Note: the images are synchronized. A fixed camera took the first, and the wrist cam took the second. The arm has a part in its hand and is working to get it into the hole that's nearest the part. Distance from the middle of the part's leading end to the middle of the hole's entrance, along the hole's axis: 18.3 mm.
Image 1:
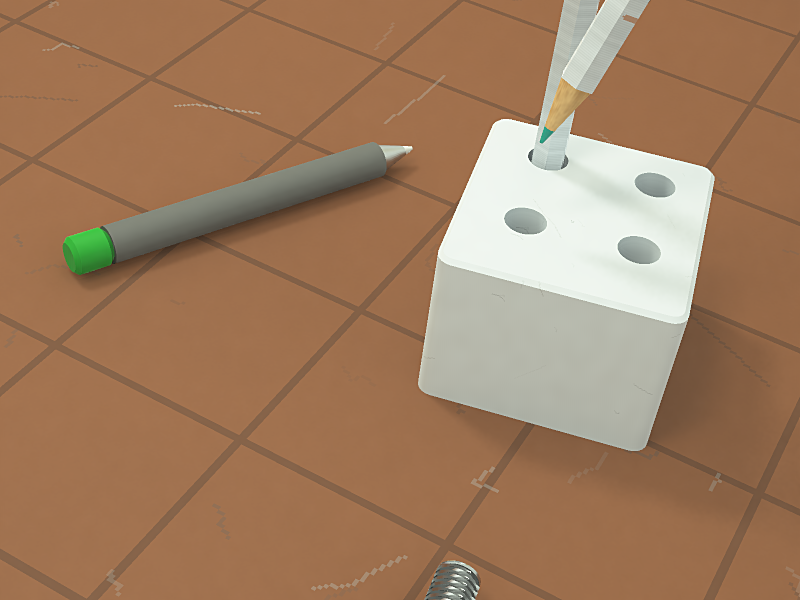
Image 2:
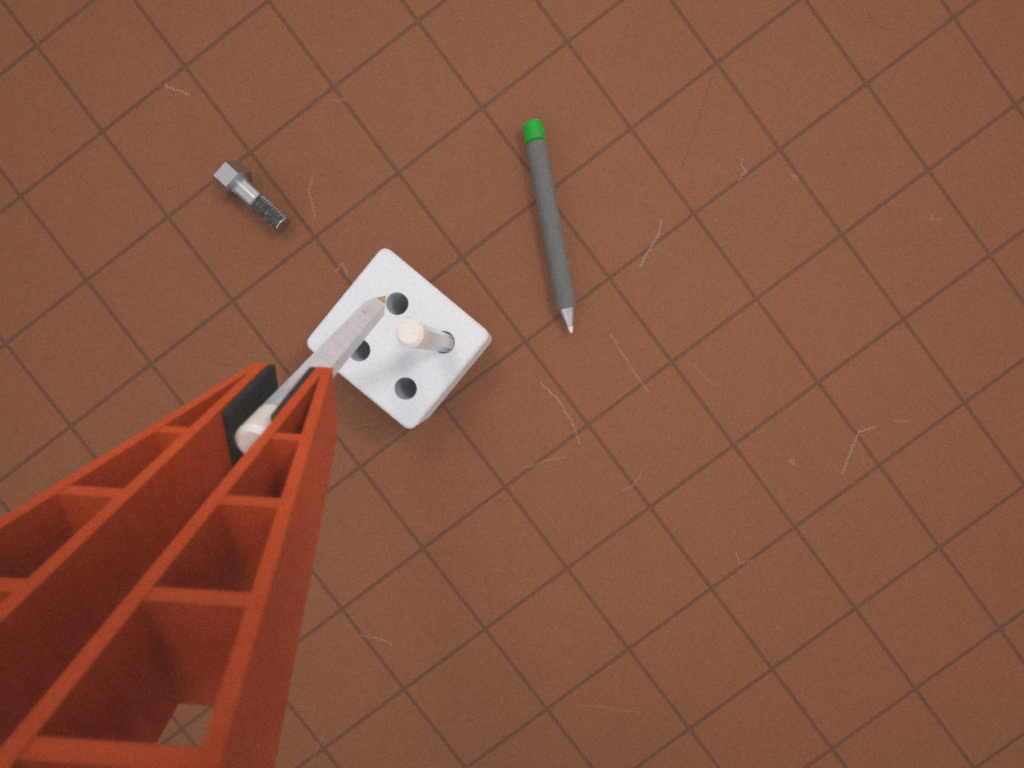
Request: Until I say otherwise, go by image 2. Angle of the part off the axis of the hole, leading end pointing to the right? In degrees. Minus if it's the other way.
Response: 2

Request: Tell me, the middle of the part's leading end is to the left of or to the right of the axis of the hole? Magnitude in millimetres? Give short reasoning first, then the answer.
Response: Leading end at x=384, y=296, hole at x=397, y=303
Gap along the axis ≈ 18.3 mm
Pushed straight in, it lands at x=396, y=302
Its miss has a component of 0.9 px to the left
Scale that way ≈ 2.76 px/mm
Offset = 0.9 / 2.76 = 0.3 mm
Final answer: 0.3 mm left

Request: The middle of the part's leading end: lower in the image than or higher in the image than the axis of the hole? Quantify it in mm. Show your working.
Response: Leading end at x=384, y=296, hole at x=397, y=303
Gap along the axis ≈ 18.3 mm
Pushed straight in, it lands at x=396, y=302
Its miss has a component of 1.1 px toward the top of the picture
Scale that way ≈ 2.78 px/mm
Offset = 1.1 / 2.78 = 0.4 mm
Final answer: 0.4 mm higher

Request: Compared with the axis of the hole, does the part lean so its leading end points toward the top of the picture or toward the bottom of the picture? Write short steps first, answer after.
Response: Leading end at x=384, y=296
50 mm back along its center line: x=337, y=349
If it were straight, that would be at x=338, y=274
The difference has a component of 73.9 px toward the bottom of the picture
At about 4.07 px/mm, that's 73.9 / 4.07 = 18.2 mm
Its tail end leans asin(18.2 / 50) = 21° that way, so its leading end points toward the top of the picture
Final answer: Up

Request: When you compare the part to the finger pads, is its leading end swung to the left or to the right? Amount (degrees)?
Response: 0°
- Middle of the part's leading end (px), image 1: x=541, y=142
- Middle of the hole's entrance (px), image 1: x=525, y=220
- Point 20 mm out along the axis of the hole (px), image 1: x=543, y=133
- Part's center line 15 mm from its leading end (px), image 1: x=583, y=72
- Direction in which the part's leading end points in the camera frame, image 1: [-0.43, 0.75, 0.50]
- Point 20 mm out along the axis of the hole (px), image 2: x=384, y=297
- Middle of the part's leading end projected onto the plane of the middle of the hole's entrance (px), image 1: x=524, y=222

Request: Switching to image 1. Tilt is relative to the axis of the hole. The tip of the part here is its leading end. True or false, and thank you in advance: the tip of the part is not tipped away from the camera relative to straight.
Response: True
